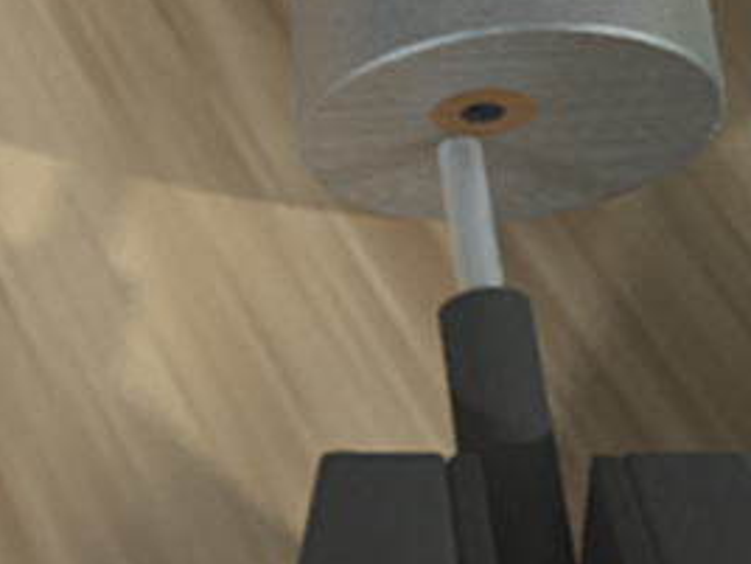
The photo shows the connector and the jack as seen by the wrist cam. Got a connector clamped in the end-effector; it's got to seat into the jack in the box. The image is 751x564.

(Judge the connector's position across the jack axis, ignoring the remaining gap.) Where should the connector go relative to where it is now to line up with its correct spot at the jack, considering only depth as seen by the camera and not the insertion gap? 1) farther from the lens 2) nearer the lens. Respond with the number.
2

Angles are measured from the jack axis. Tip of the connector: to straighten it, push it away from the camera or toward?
Toward

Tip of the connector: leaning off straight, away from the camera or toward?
Away

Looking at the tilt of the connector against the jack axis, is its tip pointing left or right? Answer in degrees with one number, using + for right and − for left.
-3

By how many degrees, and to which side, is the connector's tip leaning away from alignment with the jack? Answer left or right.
3 degrees, left

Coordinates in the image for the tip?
[458, 143]

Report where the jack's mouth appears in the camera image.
[482, 112]

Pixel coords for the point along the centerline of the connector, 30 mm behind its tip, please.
[504, 437]

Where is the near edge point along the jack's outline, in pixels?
[481, 102]

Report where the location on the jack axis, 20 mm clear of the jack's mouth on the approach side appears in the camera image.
[502, 321]

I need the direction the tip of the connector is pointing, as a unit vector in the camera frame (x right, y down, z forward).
[-0.07, -0.85, 0.52]

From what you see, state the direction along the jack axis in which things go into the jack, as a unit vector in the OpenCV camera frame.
[-0.04, -0.93, 0.38]

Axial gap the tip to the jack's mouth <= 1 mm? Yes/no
yes

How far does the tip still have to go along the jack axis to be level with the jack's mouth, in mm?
0.4 mm

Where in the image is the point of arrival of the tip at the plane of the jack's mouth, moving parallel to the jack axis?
[457, 140]

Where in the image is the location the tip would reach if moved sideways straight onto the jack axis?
[482, 116]

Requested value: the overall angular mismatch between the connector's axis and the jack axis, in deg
10°
